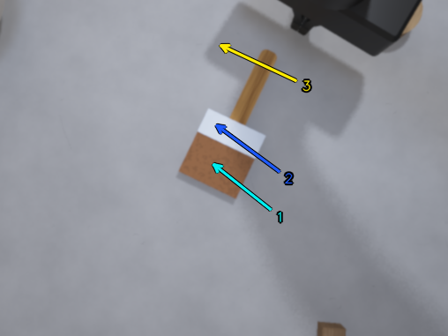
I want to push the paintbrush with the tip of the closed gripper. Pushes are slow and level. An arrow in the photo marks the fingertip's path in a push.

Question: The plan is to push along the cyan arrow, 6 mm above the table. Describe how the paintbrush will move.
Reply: It slides, and turns clockwise by about 25° (seen from above).
